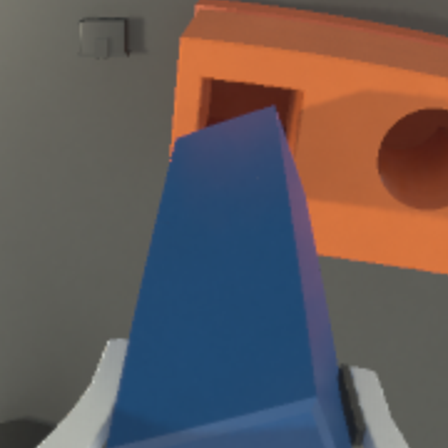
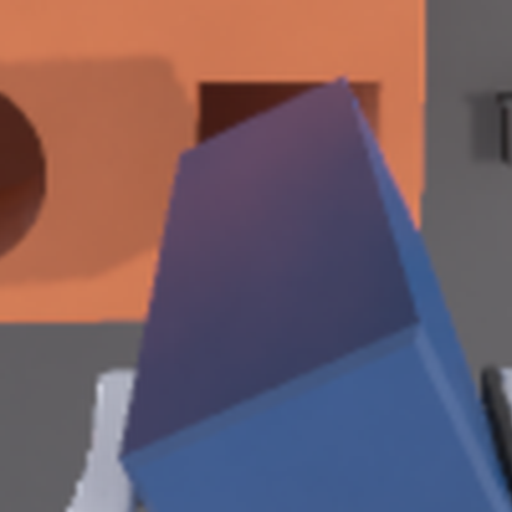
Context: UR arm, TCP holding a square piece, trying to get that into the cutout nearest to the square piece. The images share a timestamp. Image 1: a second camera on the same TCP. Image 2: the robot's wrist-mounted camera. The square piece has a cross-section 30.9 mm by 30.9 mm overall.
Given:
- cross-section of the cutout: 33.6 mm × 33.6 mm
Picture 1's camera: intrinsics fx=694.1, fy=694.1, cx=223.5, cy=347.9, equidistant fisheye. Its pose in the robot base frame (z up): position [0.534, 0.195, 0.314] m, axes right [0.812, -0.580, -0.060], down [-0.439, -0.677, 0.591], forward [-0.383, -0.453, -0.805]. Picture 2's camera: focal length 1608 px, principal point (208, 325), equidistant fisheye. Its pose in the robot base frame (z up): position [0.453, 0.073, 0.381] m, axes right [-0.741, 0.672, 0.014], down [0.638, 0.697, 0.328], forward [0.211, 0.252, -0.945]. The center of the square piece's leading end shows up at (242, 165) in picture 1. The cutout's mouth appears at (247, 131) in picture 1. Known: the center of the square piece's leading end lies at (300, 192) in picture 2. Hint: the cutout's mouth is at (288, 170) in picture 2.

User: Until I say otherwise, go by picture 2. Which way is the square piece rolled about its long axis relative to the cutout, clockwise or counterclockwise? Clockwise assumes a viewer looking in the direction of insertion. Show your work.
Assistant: Across its leading end, its midline runs from (226, 227) to (376, 157)
Matched to the cutout, that would run from (217, 192) to (384, 193)
So it's rolled about 26° counterclockwise
=> Counterclockwise
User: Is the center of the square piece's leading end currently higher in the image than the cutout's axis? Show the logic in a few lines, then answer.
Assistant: Leading end at (300, 192), cutout at (288, 170)
Gap along the axis ≈ 26.0 mm
Pushed straight in, it lands at (291, 157)
Its miss has a component of 12.6 px up in the image
Scale that way ≈ 5.21 px/mm
Offset = 12.6 / 5.21 = 2.4 mm
=> Yes
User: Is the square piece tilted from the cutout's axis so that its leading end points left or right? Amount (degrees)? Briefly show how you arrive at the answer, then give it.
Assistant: Leading end at (300, 192)
50 mm back along its center line: (310, 279)
If it were straight, that would be at (325, 280)
The difference has a component of 14.6 px left
At about 7.06 px/mm, that's 14.6 / 7.06 = 2.1 mm
Its back end leans asin(2.1 / 50) = 2° that way, so its leading end points right
=> Right, 2°
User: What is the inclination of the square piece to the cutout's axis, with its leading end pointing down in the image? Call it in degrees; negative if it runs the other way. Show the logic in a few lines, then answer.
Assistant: Leading end at (300, 192)
50 mm back along its center line: (310, 279)
If it were straight, that would be at (325, 280)
The difference has a component of 1.5 px up in the image
At about 6.76 px/mm, that's 1.5 / 6.76 = 0.2 mm
Its back end leans asin(0.2 / 50) = 0° that way
=> 0
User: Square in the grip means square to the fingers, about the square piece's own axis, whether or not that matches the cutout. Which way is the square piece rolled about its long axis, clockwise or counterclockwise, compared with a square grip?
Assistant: Counterclockwise
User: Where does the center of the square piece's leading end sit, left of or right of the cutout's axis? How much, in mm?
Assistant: Right, 0.5 mm
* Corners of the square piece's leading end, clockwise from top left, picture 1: (181, 139), (271, 109), (300, 191), (214, 218)
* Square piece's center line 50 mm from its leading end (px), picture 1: (242, 242)
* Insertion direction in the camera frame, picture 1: [0.06, -0.59, 0.80]
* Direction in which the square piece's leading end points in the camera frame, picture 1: [0.02, -0.60, 0.80]
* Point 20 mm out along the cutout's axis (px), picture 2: (295, 197)
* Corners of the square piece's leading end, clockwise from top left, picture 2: (189, 155), (340, 83), (411, 229), (262, 298)
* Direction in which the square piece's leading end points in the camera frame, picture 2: [0.03, -0.32, 0.95]
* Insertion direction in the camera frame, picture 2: [-0.01, -0.33, 0.94]
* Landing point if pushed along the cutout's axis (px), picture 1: (244, 138)
